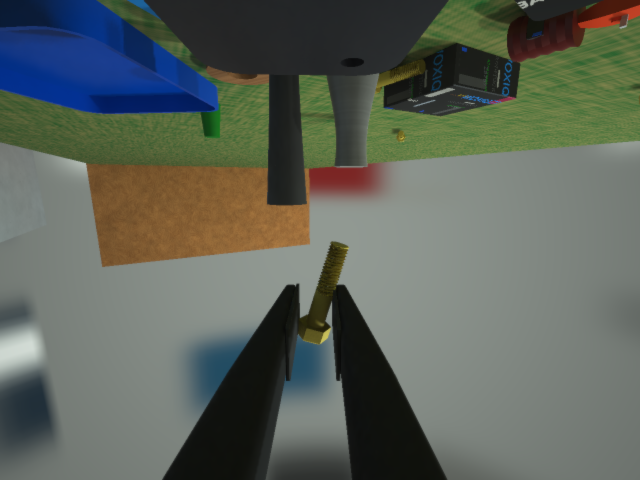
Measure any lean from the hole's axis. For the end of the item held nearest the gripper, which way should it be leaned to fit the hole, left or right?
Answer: right

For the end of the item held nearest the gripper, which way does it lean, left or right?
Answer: left

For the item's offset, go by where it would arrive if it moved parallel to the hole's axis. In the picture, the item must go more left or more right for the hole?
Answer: More right

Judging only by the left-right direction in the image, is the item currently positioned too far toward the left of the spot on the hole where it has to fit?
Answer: Yes

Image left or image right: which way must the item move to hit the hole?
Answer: Image right
